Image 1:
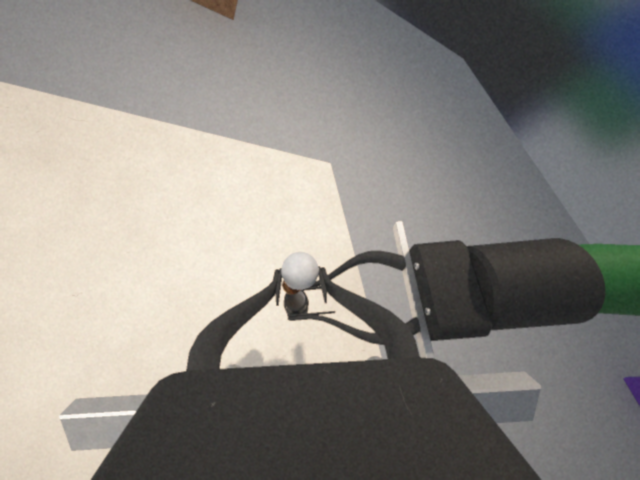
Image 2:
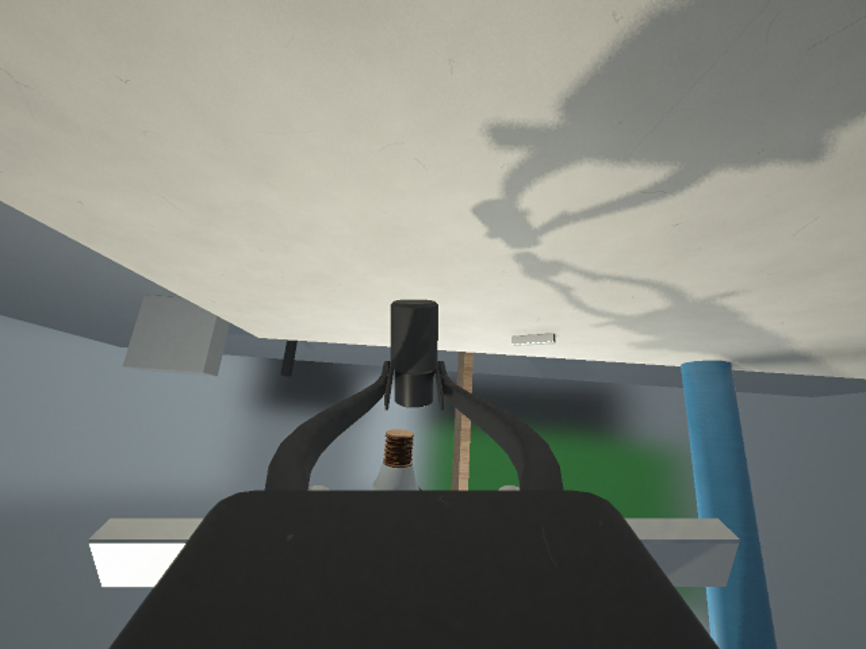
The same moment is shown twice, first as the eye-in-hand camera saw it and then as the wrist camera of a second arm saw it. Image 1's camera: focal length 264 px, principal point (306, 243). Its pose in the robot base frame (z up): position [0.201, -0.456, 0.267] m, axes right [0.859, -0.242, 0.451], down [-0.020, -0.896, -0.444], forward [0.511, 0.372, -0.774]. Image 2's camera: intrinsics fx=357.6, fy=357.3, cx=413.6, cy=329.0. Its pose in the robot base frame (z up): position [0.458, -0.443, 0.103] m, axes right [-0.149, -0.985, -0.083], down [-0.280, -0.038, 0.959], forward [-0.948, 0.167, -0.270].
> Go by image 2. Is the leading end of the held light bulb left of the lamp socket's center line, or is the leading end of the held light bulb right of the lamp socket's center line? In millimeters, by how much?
left, 6.4 mm
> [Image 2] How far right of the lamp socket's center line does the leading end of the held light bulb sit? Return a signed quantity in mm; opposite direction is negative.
-6.4
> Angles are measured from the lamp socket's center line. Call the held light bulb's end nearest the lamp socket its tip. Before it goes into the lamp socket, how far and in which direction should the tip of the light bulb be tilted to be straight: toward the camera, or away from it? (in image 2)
13° toward the camera
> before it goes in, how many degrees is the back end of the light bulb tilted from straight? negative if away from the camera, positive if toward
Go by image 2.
+13°
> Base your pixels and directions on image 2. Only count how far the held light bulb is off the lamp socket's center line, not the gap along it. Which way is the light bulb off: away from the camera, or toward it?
away
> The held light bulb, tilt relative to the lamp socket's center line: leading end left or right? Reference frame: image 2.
right
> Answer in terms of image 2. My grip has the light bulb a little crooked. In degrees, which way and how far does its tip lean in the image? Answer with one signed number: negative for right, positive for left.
-5°
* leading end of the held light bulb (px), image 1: (291, 285)
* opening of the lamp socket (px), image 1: (295, 299)
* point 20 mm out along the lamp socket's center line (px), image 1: (294, 293)
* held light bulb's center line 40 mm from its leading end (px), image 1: (304, 263)
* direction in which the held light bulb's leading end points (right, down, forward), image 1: [-0.23, 0.46, 0.86]
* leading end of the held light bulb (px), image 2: (400, 432)
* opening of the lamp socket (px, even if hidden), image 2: (413, 400)
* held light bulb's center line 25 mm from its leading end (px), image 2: (395, 486)
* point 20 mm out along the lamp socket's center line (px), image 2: (413, 440)
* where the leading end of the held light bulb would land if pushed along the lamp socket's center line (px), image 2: (399, 398)
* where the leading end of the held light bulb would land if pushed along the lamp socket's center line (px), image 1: (292, 290)
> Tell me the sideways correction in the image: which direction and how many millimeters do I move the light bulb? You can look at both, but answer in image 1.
Right, 2.5 mm
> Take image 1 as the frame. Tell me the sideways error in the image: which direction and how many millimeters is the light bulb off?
Left, 2.5 mm
